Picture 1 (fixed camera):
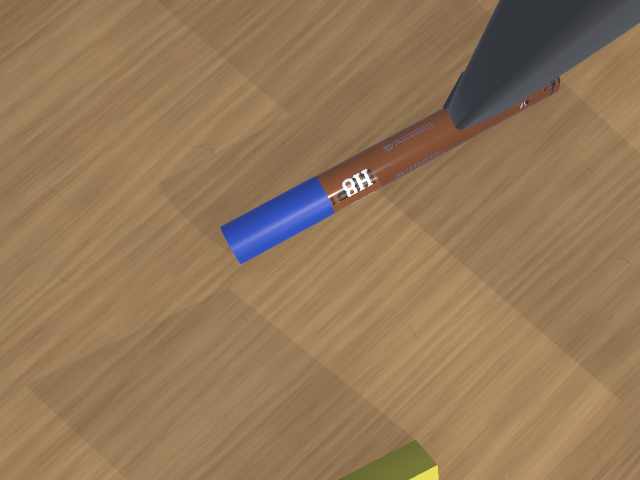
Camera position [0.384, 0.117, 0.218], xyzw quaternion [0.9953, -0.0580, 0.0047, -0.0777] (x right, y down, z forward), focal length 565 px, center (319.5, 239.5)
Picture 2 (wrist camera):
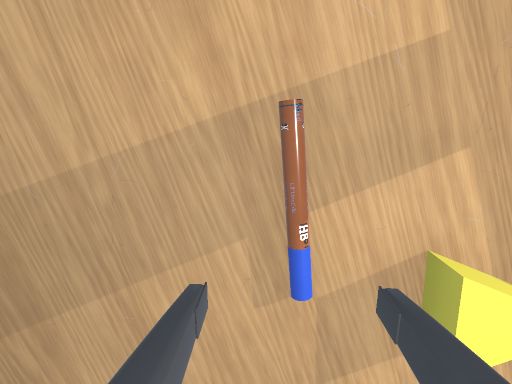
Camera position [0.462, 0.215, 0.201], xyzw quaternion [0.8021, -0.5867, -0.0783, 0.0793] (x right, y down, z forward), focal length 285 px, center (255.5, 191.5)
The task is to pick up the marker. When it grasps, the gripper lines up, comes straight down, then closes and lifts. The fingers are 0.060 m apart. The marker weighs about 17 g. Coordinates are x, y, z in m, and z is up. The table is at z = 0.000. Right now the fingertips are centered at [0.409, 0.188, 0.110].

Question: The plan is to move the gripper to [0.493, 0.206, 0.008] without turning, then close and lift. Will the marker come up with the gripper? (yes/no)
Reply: no

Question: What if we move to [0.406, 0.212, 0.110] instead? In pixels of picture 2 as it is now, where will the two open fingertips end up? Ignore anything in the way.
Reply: [142, 285] and [310, 289]
